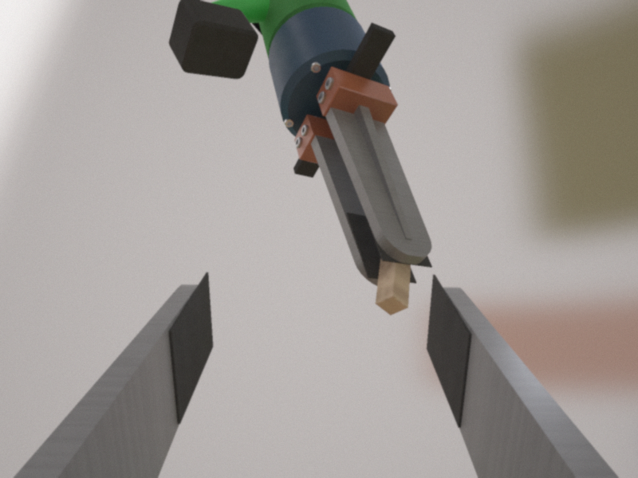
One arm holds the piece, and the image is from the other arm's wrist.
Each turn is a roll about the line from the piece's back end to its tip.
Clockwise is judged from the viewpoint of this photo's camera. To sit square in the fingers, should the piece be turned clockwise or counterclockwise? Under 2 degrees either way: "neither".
Counterclockwise
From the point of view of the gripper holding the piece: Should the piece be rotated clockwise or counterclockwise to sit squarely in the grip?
Clockwise
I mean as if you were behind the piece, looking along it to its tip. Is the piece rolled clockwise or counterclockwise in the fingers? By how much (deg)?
18 degrees counterclockwise
